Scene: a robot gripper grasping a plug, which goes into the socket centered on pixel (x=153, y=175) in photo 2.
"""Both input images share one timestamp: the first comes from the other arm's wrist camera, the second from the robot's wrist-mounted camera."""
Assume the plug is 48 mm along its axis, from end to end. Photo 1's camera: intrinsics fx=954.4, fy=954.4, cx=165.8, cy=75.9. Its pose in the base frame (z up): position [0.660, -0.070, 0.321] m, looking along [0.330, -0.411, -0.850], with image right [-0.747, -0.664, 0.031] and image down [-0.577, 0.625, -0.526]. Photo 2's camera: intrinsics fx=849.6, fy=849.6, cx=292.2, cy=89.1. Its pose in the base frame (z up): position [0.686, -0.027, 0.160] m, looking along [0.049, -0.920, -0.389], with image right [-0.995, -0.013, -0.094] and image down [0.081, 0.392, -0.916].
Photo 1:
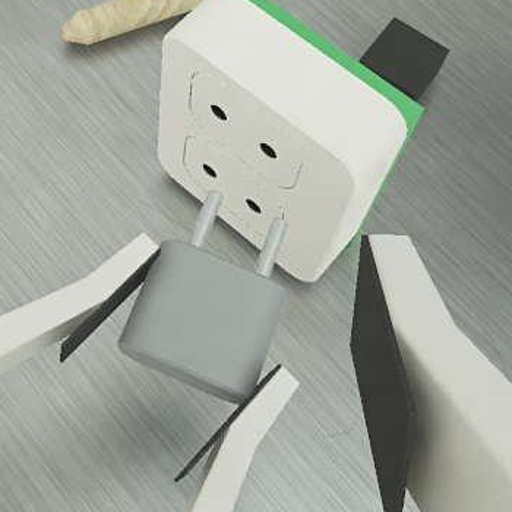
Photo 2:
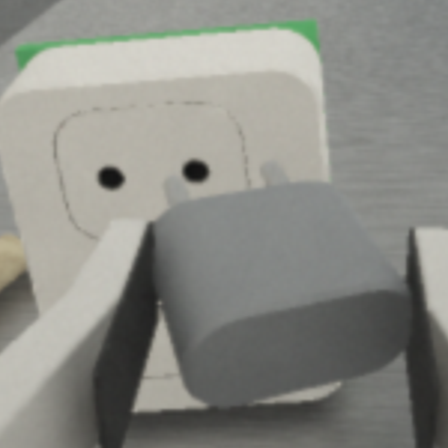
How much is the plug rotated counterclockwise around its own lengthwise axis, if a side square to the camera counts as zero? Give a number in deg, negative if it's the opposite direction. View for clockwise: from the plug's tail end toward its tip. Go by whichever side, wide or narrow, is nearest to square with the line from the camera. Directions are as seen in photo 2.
-21
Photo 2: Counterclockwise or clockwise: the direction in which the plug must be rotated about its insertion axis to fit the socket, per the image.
counterclockwise
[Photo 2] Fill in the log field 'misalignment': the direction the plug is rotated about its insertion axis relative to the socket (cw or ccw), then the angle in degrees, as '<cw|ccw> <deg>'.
cw 6
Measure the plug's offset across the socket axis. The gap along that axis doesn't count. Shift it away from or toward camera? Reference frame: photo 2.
Away
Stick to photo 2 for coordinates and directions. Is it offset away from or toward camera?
Toward
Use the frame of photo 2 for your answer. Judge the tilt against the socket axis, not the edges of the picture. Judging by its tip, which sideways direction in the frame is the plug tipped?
Left
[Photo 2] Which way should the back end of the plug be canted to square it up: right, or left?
It should be canted left.
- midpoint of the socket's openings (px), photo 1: [243, 131]
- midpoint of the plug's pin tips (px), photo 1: [248, 206]
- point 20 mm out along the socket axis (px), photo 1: [199, 176]
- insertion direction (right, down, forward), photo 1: [0.66, -0.62, 0.41]
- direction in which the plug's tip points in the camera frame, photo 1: [0.38, -0.82, 0.42]
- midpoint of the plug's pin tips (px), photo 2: [222, 176]
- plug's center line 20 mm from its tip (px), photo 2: [251, 235]
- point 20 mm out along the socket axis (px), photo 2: [136, 223]
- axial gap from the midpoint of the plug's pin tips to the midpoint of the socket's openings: 22.0 mm
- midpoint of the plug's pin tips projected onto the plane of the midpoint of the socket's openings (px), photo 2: [231, 126]
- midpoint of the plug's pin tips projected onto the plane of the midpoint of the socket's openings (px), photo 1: [297, 153]
